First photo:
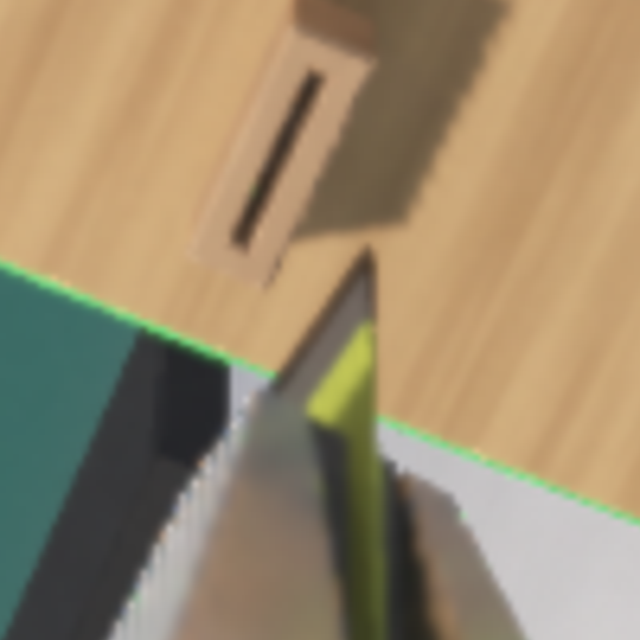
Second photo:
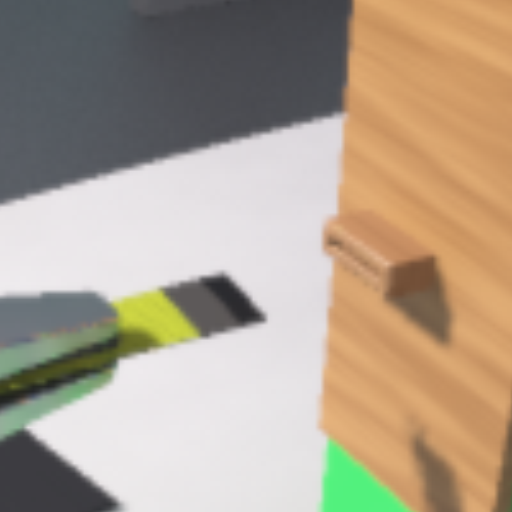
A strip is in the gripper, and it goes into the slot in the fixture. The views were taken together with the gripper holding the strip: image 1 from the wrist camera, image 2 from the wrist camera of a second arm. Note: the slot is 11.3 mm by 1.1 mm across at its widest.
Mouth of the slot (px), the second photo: (354, 258)
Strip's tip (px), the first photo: (314, 328)
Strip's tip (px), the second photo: (245, 296)
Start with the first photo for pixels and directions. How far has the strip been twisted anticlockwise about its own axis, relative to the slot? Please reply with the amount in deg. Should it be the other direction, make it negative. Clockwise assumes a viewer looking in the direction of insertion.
-8
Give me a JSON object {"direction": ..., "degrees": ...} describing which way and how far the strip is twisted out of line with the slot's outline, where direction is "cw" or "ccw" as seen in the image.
{"direction": "cw", "degrees": 8}
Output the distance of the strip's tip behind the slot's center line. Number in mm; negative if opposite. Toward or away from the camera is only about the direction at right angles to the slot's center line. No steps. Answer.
4
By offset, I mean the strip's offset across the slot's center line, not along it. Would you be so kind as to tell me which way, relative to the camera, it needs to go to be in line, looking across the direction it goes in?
Toward the camera
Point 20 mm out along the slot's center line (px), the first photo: (271, 292)
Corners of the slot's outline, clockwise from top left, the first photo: (310, 70), (329, 78), (249, 251), (230, 243)
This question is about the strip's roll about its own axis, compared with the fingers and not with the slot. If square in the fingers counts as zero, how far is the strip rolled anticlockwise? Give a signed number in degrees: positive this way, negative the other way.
0
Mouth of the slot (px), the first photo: (279, 161)
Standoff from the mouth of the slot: 15 mm
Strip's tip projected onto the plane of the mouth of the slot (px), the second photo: (339, 273)
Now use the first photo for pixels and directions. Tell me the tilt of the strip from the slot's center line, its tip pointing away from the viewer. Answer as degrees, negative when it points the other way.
0
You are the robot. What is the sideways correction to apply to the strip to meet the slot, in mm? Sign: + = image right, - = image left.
-2 mm
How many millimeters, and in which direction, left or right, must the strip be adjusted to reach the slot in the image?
2 mm, left
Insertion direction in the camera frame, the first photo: [-0.01, -0.25, 0.97]
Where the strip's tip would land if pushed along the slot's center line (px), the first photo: (316, 228)
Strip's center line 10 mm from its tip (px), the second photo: (179, 313)
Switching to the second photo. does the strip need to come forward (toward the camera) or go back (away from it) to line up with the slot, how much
forward, 4 mm
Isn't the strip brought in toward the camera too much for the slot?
No
